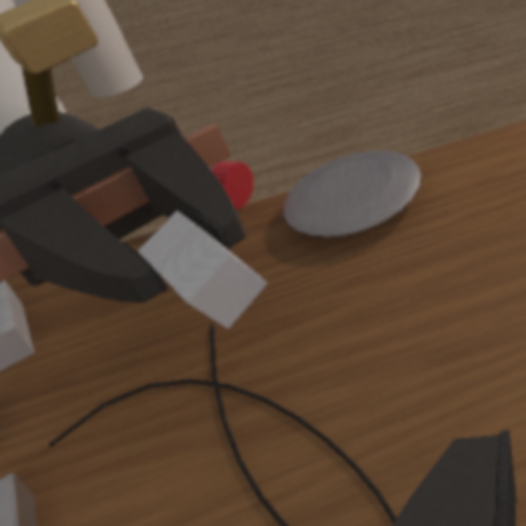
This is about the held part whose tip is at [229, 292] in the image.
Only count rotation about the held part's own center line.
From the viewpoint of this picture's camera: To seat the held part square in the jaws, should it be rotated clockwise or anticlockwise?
Clockwise

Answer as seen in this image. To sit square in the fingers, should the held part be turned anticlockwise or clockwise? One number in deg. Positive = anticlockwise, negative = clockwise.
-21
